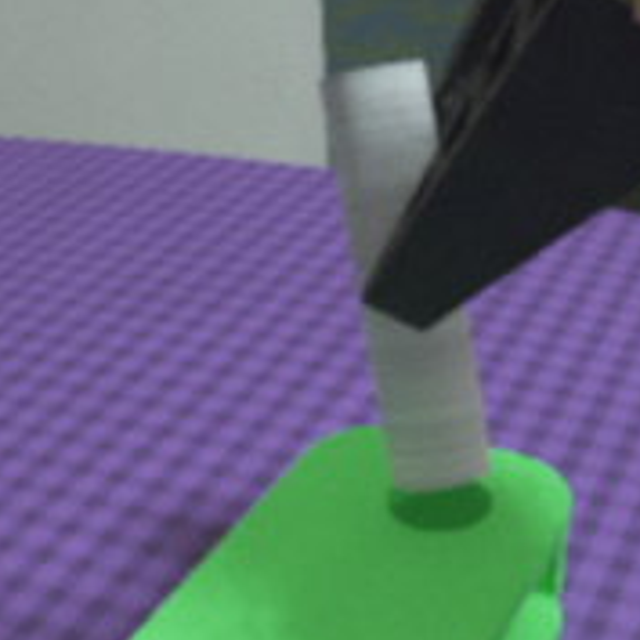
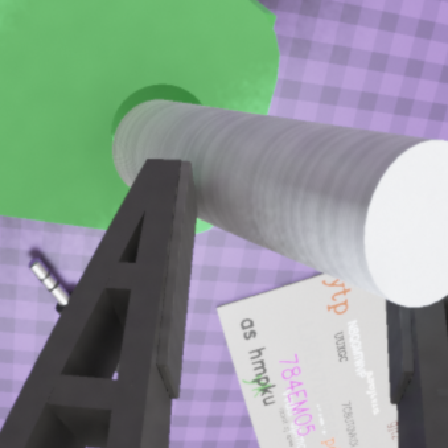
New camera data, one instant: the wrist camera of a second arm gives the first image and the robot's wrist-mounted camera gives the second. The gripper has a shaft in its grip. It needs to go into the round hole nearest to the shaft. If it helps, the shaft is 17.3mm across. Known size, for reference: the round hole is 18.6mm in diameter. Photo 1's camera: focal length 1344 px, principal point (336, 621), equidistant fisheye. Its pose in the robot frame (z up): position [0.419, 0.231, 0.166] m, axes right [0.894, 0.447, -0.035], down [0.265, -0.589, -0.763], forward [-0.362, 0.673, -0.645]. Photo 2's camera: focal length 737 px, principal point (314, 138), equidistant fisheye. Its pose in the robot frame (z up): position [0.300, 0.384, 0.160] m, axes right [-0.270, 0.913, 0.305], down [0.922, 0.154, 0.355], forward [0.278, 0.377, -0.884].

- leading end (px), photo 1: (441, 475)
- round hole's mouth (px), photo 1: (438, 500)
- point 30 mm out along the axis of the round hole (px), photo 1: (440, 349)
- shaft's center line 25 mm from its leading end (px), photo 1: (417, 331)
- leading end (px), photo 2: (157, 148)
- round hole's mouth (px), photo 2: (160, 131)
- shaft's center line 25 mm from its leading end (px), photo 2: (223, 167)
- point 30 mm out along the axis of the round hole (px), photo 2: (183, 201)
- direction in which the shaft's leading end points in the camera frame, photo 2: [-0.58, -0.10, 0.81]
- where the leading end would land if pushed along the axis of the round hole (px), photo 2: (153, 135)
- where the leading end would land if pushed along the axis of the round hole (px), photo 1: (441, 505)
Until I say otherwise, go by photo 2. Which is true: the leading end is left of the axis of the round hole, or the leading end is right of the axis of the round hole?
left
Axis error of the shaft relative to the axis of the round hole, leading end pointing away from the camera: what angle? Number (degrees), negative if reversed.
8
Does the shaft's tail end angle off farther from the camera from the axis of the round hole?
no
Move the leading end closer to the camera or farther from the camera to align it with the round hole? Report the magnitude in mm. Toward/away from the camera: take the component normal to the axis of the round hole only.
0 mm
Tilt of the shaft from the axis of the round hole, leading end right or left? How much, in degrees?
20° left
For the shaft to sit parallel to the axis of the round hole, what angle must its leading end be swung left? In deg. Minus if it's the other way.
-20
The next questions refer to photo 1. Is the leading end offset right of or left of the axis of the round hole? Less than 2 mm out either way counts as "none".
none
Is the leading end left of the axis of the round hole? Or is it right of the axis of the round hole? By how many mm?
0 mm
